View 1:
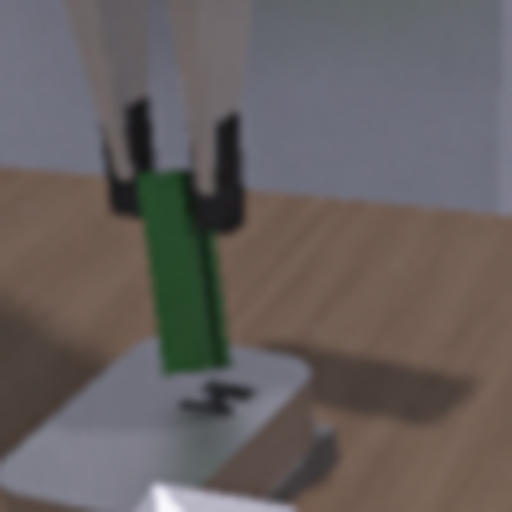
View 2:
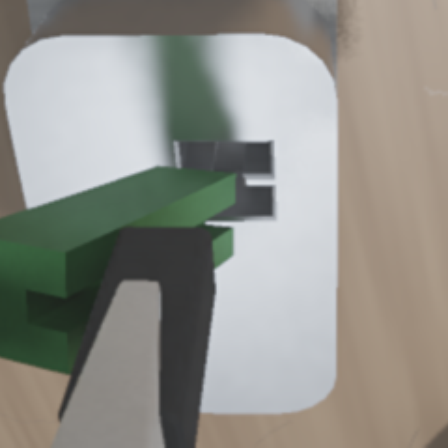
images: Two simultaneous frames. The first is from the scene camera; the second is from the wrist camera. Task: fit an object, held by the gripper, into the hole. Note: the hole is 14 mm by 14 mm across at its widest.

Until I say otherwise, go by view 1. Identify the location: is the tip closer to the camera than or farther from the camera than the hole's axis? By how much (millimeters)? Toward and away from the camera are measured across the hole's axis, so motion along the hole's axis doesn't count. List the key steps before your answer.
View 1: tip at (197, 372), hole at (217, 398)
View 2: tip at (194, 210), hole at (226, 182)
Let g be the gap along the axis, d the offset away from view 1's camera, and s the offset to the right in view 1
s ≈ -3.9 mm
In view 1 it looks 6.7 mm out along the axis: 0.87 g + 0.49 d = 6.7
In view 2 it looks 4.8 mm out along the axis: 0.57 g - 0.6 d - 0.57 s = 4.8
Solving: g = 6.6 mm, d = 2.0 mm
Answer: farther, 2.0 mm
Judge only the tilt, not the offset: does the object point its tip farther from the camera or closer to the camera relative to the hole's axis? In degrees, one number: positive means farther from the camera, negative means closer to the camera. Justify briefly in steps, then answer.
If it were straight, the object would be seen about 61° from end-on
It's seen about 89° from end-on
Its rear end leans 89 - 61 = 28° farther from the camera, so its tip points closer to the camera
Answer: -28
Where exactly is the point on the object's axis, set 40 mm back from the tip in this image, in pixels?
(177, 205)
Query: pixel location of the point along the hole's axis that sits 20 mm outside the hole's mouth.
(207, 325)
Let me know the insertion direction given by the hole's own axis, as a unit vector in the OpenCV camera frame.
[0.03, 0.77, 0.64]
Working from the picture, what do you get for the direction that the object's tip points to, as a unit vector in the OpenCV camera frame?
[0.10, 0.97, 0.21]
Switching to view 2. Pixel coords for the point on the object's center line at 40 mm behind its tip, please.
(53, 282)
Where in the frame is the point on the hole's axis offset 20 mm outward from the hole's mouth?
(216, 265)
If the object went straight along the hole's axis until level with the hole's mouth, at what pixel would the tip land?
(199, 185)
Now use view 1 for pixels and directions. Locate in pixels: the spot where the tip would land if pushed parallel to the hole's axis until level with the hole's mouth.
(201, 396)
